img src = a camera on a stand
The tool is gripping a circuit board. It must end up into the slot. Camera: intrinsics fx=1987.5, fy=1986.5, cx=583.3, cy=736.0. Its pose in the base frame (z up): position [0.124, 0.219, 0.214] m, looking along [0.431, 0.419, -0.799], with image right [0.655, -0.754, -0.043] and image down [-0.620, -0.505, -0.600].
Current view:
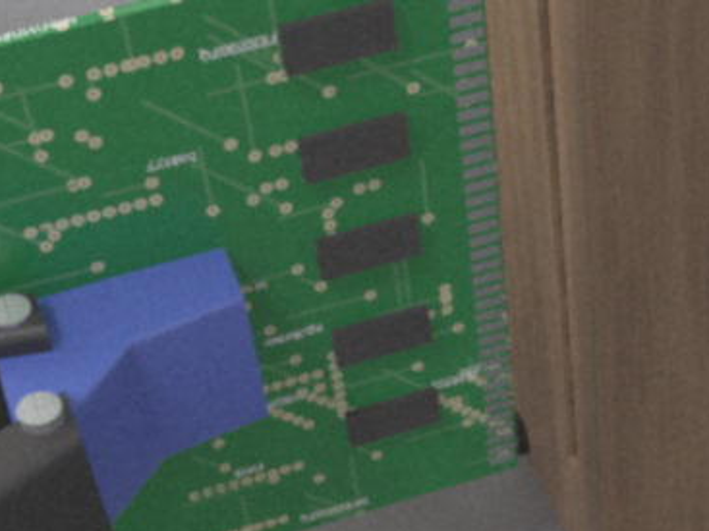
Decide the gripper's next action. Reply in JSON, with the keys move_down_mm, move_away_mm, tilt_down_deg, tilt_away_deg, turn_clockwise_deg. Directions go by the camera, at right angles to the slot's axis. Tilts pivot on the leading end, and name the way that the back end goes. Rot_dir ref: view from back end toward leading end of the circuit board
{"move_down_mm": 0.2, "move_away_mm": 0.1, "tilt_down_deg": 0, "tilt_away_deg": 0, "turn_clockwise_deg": -4}
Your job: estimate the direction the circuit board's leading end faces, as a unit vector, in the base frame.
[0.88, -0.48, 0.00]
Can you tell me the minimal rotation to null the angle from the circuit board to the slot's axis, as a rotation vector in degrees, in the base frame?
[0, 0, 0]
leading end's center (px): (500, 231)
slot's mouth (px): (557, 217)
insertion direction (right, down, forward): [0.94, -0.30, 0.18]
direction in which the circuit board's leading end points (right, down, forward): [0.94, -0.30, 0.18]
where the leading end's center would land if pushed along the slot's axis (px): (556, 216)
